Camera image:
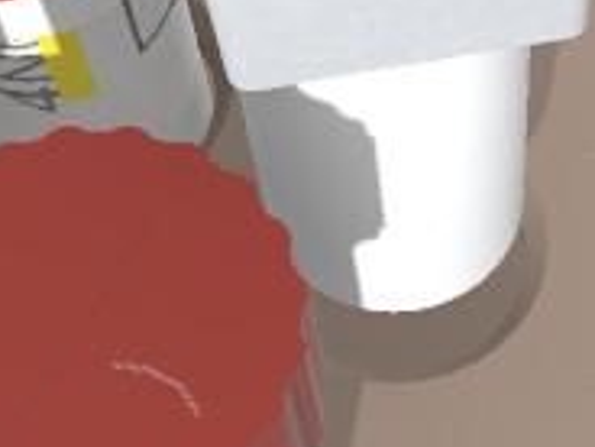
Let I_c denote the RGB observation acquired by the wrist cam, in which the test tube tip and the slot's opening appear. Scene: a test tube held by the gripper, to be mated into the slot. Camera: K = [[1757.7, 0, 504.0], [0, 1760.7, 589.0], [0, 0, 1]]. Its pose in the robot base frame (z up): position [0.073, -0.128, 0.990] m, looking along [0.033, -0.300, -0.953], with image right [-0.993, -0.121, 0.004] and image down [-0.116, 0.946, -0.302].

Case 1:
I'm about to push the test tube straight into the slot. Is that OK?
Yes. It's lined up and straight, so guide it straight in.

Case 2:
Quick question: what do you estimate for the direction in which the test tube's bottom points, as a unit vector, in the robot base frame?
[0.01, 0.00, -1.00]

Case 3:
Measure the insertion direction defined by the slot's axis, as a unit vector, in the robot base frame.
[0.00, 0.00, -1.00]

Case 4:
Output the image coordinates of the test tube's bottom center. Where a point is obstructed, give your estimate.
(395, 202)

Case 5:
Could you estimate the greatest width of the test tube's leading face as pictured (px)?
230 px

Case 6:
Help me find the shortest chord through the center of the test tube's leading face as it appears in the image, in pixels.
202 px

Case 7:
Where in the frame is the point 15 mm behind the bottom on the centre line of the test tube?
(384, 79)

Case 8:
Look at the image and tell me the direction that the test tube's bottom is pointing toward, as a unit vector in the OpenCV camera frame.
[-0.01, 0.30, 0.95]

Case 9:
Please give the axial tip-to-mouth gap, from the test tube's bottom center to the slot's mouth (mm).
5.4 mm

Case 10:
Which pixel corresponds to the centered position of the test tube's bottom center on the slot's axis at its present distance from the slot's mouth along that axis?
(392, 206)

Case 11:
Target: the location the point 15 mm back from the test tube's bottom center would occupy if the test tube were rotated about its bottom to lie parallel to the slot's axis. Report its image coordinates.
(382, 80)

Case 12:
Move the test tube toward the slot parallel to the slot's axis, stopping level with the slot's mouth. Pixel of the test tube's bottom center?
(399, 239)
